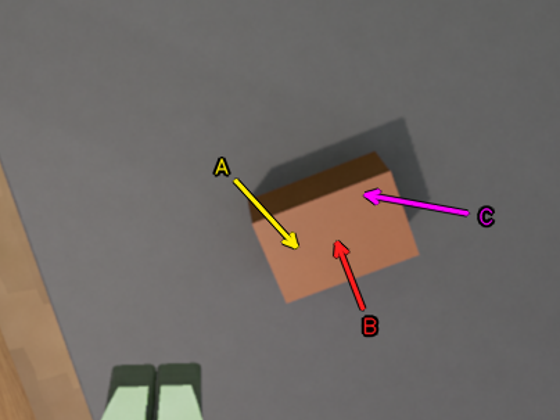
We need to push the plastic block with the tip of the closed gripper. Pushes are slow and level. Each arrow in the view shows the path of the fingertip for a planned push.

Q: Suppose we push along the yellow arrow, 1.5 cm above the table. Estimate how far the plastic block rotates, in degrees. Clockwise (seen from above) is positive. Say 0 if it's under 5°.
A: -42
